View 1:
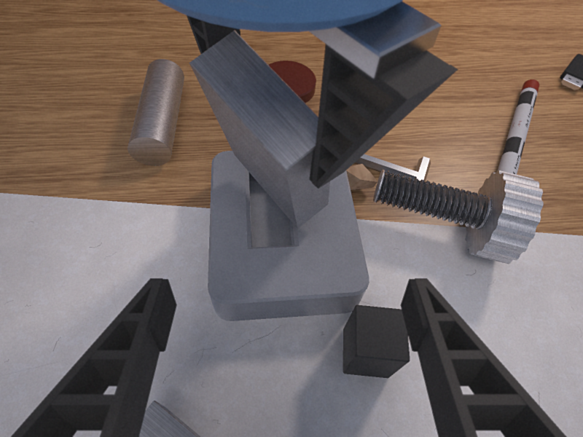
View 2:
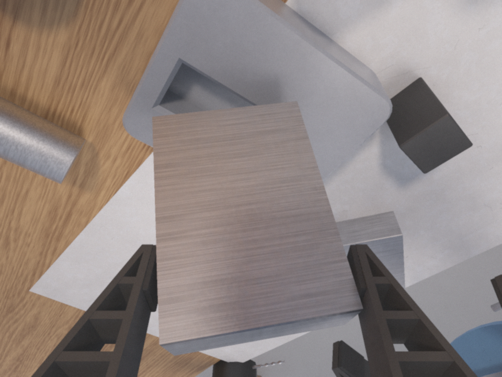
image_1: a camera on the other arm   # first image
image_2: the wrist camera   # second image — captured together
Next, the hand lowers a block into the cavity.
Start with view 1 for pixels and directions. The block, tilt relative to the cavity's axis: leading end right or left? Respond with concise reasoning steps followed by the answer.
Leading end at (280, 179)
50 mm back along its center line: (268, 133)
If it were straight, that would be at (283, 102)
The difference has a component of 14.0 px left
At about 2.49 px/mm, that's 14.0 / 2.49 = 5.6 mm
Its tail end leans asin(5.6 / 50) = 6° that way, so its leading end points right
So: Right

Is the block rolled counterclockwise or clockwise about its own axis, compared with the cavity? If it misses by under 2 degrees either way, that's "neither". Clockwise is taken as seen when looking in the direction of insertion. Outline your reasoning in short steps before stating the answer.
Across its leading end, its midline runs from (265, 190) to (294, 168)
Matched to the cavity, that would run from (262, 181) to (298, 177)
So it's rolled about 34° counterclockwise
So: Counterclockwise

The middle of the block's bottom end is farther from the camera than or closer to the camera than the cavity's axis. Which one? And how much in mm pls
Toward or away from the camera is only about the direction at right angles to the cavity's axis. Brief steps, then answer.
View 1: leading end at (280, 179), cavity at (270, 200)
View 2: leading end at (227, 126), cavity at (228, 120)
Let g be the gap along the axis, d the offset away from view 1's camera, and s the offset to the right in view 1
s ≈ 5.1 mm
In view 1 it looks 10.8 mm out along the axis: 0.59 g + 0.81 d - 0.02 s = 10.8
In view 2 it looks 2.1 mm out along the axis: 0.53 g - 0.44 d - 0.73 s = 2.1
Solving: g = 13.8 mm, d = 3.4 mm
So: Farther, 3.4 mm

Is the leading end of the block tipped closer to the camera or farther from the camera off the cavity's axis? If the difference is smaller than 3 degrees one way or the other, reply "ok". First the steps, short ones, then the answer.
If it were straight, the block would be seen about 39° from end-on
It's seen about 22° from end-on
Its tail end leans 39 - 22 = 17° closer to the camera, so its leading end points farther from the camera
So: Farther
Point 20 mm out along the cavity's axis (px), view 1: (270, 176)
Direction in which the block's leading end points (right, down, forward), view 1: [0.07, 0.26, 0.96]
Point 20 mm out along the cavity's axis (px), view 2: (225, 148)
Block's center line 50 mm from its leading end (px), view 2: (247, 245)
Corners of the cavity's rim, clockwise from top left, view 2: (181, 64), (295, 133), (266, 165), (157, 107)
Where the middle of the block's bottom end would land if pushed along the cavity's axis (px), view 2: (229, 107)
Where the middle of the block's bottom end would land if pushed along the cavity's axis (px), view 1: (279, 195)

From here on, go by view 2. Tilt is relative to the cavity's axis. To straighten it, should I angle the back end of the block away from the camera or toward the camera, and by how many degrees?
Toward the camera, 15 degrees
